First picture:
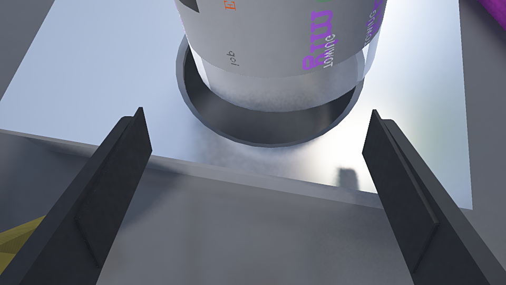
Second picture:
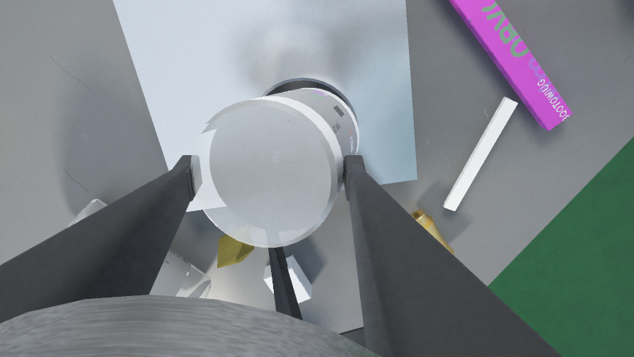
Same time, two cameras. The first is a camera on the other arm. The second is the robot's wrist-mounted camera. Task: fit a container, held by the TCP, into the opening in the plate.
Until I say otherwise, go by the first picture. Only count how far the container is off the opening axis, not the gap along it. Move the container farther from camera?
Yes
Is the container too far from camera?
No
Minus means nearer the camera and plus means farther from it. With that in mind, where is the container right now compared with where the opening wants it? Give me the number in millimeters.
-1 mm
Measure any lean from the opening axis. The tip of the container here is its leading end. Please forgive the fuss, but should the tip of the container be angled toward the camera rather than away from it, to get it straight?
No
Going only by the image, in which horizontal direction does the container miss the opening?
Rightward
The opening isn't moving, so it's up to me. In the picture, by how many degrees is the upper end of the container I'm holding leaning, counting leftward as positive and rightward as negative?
7°
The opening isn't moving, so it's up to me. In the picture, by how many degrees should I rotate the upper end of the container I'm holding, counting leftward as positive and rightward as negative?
-7°
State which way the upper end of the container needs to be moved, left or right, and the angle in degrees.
Right, 7 degrees
